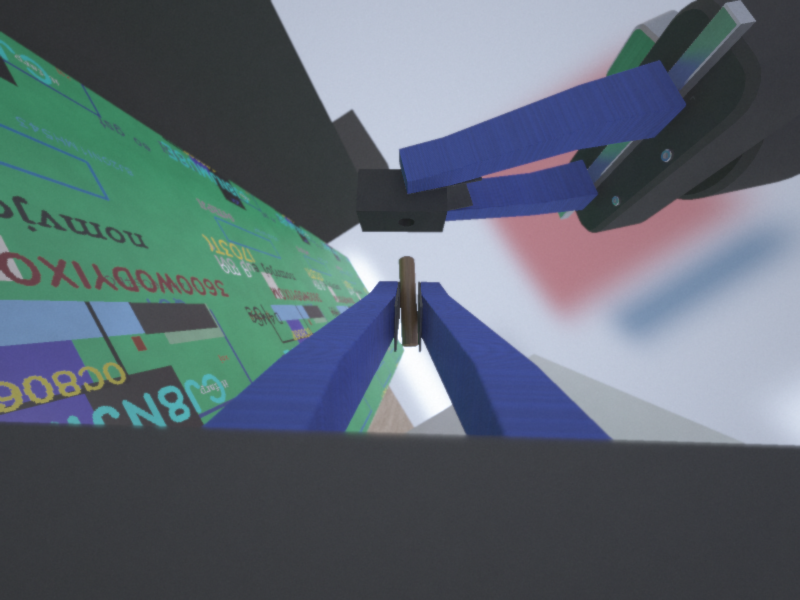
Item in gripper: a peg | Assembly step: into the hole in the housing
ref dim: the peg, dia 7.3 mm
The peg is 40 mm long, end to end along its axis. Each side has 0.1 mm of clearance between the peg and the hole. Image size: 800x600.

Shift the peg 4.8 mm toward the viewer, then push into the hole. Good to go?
Not yet. Tilt the peg's back end 3° to the left, pivoting on its leading end. Then make that move, and guide it straight in.
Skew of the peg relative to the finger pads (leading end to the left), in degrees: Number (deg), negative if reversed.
4
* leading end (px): (406, 258)
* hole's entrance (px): (406, 222)
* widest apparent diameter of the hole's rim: 16 px
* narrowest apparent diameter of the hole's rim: 8 px
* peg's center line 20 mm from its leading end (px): (408, 300)
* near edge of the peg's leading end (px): (406, 255)
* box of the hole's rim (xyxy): [398, 218, 414, 226]
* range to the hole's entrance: 14.9 cm
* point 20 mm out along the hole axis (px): (406, 263)
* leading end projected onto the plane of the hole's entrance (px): (406, 227)
